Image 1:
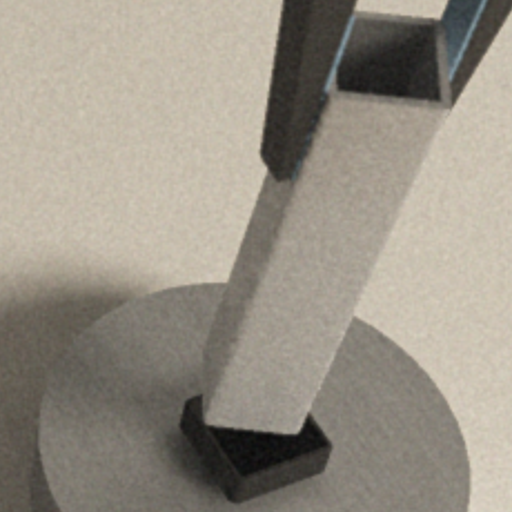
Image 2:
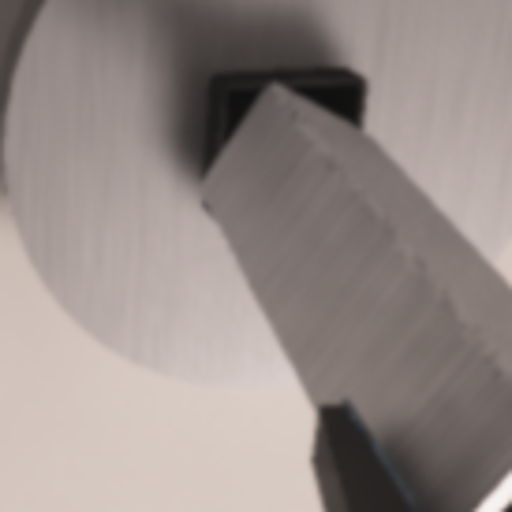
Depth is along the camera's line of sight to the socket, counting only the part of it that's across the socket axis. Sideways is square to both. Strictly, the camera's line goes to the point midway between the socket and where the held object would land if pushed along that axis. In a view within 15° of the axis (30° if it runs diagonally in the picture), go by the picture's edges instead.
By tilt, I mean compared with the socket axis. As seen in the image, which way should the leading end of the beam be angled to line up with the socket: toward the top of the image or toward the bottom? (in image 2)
bottom
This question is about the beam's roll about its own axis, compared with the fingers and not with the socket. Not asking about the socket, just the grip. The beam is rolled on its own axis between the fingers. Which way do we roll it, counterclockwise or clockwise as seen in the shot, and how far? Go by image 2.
Counterclockwise, 29.5°
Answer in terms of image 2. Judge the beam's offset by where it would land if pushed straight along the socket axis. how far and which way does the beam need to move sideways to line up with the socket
4.2 mm right
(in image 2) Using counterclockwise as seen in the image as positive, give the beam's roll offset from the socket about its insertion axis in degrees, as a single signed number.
-29.6
